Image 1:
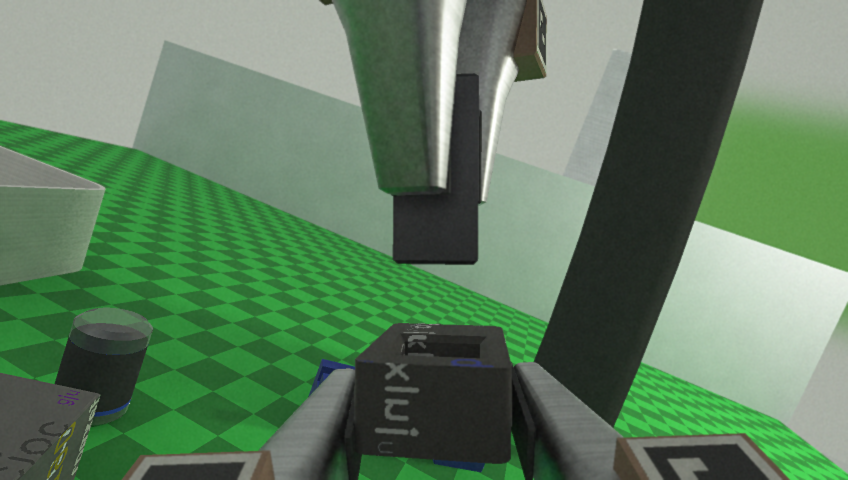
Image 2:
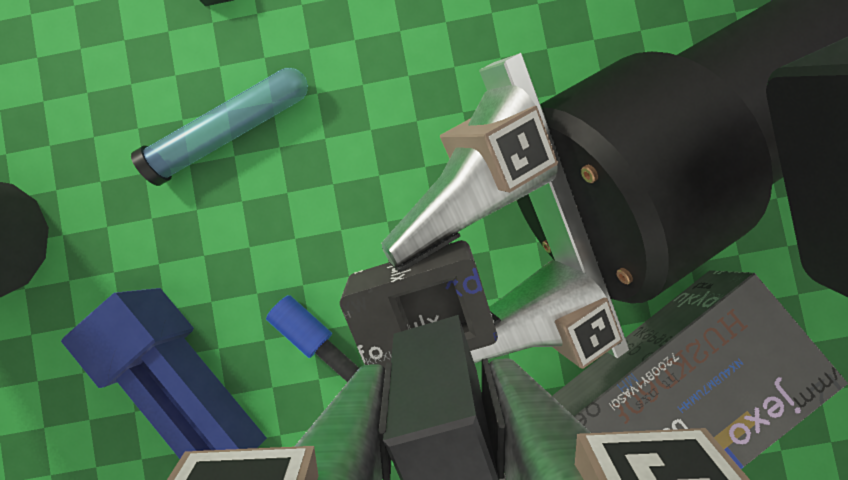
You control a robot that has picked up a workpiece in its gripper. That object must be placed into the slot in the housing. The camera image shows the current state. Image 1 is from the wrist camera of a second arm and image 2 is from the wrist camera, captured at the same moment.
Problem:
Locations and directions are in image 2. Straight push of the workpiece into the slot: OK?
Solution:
Yes. It's lined up and straight, so guide it straight in.

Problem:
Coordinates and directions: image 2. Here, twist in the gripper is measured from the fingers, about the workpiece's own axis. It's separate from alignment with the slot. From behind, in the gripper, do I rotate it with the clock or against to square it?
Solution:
with

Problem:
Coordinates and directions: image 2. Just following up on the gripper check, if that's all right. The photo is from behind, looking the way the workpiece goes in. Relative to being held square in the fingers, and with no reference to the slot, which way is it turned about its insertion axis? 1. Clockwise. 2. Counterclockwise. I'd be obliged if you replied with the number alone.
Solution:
2
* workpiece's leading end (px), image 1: [438, 263]
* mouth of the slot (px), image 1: [438, 344]
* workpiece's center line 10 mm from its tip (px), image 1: [439, 214]
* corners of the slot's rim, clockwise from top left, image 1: [405, 334], [480, 337], [480, 356], [390, 352]
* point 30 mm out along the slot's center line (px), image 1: [440, 198]
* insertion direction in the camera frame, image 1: [-0.01, 1.00, -0.01]
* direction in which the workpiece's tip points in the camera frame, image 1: [-0.01, 1.00, -0.01]
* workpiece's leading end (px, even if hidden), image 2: [435, 350]
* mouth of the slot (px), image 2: [432, 317]
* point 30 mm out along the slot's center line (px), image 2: [437, 383]
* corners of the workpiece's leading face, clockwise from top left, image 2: [398, 333], [455, 317], [472, 366], [417, 381]
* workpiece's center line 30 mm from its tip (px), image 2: [441, 441]
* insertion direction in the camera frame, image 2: [-0.02, -0.32, 0.95]
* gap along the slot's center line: 17 mm
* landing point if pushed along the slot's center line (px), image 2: [433, 317]
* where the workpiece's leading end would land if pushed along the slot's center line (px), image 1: [438, 344]
